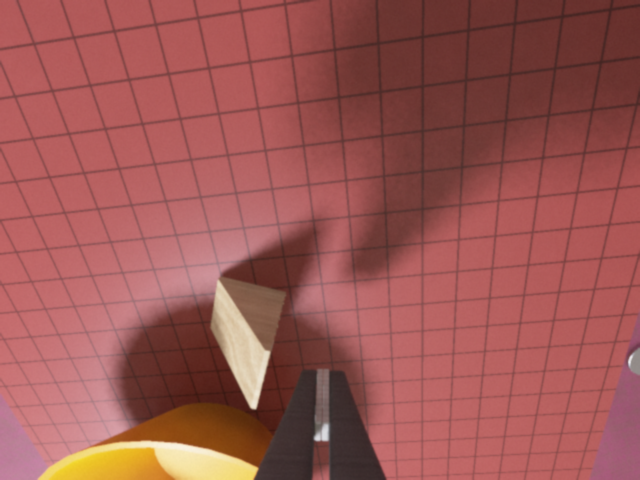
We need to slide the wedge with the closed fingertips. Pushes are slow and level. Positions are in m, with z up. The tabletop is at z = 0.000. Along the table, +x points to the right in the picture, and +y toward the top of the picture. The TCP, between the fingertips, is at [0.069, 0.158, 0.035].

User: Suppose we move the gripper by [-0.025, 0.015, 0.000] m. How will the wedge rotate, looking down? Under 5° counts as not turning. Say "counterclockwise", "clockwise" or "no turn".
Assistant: counterclockwise
